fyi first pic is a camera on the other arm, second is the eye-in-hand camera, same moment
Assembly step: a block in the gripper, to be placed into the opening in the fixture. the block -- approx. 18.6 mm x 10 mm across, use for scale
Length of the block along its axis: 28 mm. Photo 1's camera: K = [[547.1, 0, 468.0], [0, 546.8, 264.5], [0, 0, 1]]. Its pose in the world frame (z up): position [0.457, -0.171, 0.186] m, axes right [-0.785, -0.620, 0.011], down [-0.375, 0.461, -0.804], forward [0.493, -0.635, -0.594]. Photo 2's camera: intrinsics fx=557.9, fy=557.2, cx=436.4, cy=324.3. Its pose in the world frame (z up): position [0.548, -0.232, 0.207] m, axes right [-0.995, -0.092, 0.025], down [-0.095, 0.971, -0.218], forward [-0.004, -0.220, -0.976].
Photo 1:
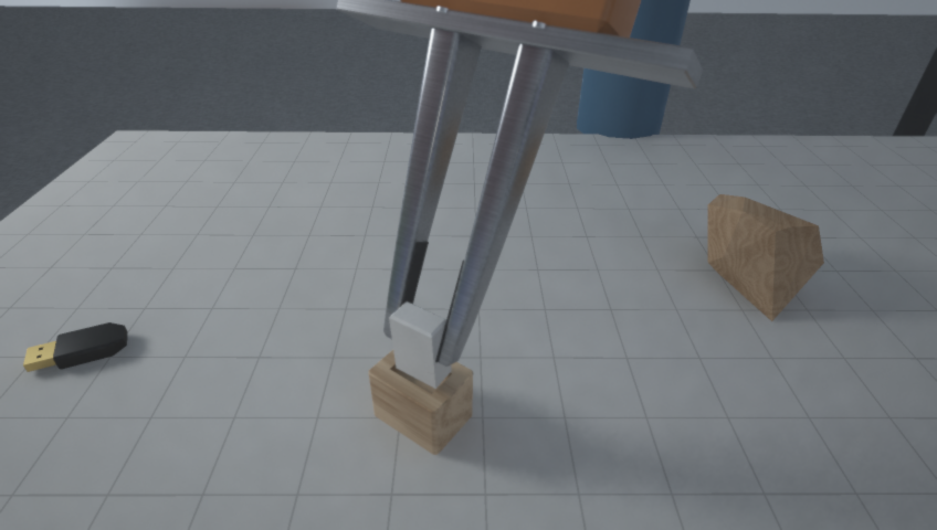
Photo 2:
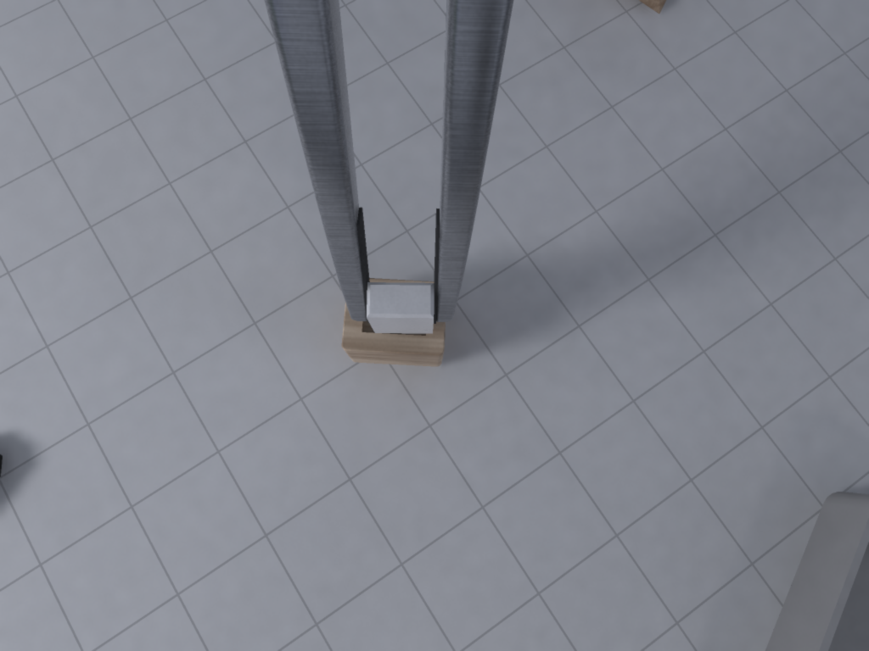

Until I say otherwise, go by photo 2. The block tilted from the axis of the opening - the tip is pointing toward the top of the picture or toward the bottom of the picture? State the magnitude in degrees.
Up, 2.3°

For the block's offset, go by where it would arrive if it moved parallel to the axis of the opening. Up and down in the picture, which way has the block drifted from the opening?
Down

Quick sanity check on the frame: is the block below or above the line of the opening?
Below

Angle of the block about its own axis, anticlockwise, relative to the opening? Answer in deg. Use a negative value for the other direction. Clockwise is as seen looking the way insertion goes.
2.6

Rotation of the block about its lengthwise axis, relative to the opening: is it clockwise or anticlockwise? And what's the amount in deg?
Anticlockwise, 2.6°
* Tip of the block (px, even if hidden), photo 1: [423, 371]
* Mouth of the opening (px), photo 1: [420, 371]
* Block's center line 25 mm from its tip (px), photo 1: [419, 323]
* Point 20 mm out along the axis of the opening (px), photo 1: [418, 333]
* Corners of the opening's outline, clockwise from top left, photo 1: [389, 369], [410, 350], [452, 373], [431, 394]
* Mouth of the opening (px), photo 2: [395, 315]
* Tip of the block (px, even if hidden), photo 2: [404, 318]
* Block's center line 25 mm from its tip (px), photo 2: [400, 301]
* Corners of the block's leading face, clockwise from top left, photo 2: [378, 306], [430, 306], [429, 331], [378, 330]
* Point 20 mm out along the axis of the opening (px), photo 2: [391, 299]
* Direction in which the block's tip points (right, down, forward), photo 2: [-0.02, 0.18, 0.98]
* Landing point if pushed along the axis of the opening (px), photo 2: [404, 321]
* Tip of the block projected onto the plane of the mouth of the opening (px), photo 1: [424, 378]
